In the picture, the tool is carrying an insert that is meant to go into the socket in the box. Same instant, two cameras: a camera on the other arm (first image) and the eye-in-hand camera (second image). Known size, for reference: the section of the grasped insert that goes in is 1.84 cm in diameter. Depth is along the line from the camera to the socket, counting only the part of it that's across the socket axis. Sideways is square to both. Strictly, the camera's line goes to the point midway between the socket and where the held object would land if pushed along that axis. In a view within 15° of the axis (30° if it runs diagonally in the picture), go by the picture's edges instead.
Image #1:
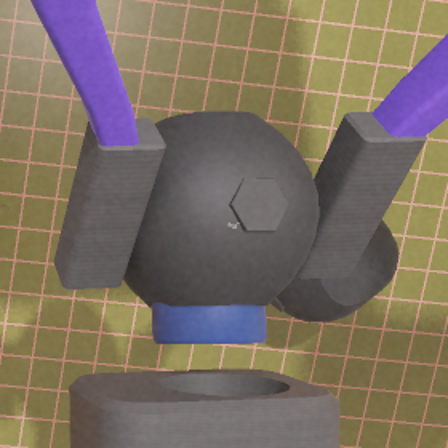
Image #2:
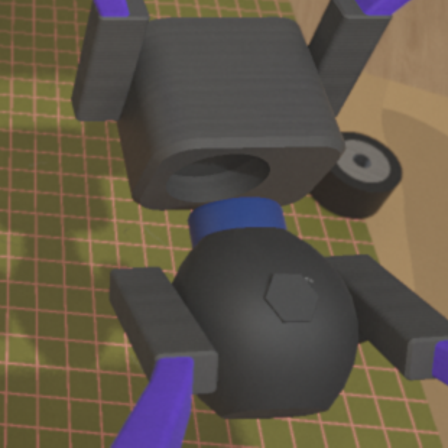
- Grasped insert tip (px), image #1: (208, 343)
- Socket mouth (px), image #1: (222, 384)
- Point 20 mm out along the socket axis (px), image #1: (221, 267)
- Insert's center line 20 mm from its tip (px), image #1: (204, 227)
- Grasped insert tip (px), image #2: (233, 211)
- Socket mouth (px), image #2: (217, 179)
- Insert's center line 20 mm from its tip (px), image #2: (252, 311)
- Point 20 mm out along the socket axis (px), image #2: (242, 271)
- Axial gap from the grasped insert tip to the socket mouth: 7 mm
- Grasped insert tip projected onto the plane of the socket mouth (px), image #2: (224, 181)
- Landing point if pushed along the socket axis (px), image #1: (209, 383)
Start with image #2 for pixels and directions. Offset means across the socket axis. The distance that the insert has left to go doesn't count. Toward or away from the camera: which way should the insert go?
Toward the camera
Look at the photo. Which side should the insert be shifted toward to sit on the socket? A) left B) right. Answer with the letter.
A
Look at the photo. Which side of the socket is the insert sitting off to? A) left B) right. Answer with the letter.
B
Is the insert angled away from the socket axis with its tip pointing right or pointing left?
Right
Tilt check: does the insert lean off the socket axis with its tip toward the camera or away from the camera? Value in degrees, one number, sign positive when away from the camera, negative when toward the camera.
-6
